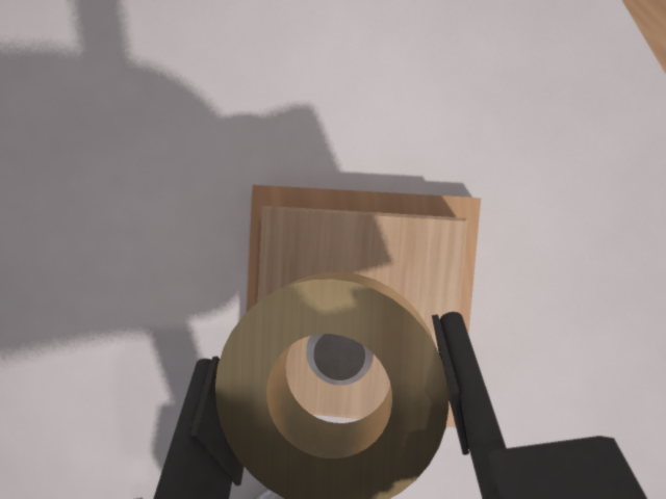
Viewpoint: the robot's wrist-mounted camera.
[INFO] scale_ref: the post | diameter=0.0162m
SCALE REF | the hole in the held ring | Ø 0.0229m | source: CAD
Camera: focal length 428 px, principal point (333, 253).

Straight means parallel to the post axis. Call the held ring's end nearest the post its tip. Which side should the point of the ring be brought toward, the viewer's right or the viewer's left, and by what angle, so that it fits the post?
The viewer's left, 4°
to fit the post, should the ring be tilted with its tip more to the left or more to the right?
left
